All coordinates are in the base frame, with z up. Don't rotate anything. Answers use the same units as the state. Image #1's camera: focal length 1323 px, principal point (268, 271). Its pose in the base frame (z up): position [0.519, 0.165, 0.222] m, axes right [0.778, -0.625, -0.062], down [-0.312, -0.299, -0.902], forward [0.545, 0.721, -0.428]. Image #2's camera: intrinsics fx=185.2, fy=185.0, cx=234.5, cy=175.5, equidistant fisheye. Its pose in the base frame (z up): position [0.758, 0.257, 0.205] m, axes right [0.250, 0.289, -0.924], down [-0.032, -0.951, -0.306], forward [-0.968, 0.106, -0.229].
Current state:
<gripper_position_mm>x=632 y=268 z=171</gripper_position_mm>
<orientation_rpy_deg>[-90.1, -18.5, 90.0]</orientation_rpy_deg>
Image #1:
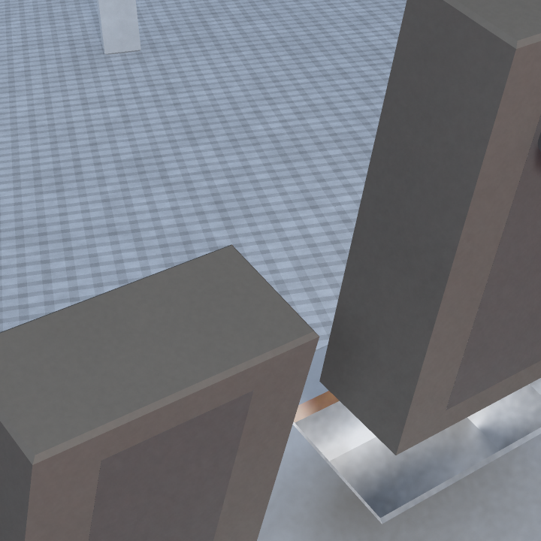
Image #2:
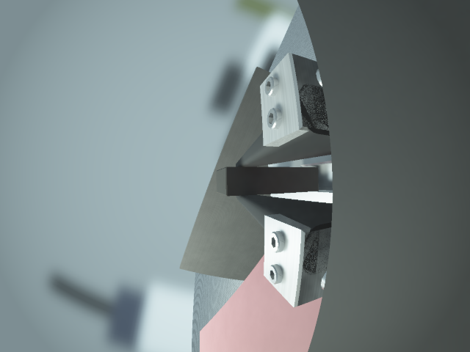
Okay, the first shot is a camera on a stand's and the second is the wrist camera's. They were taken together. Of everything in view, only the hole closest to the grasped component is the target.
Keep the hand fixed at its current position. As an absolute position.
x=632 y=268 z=171
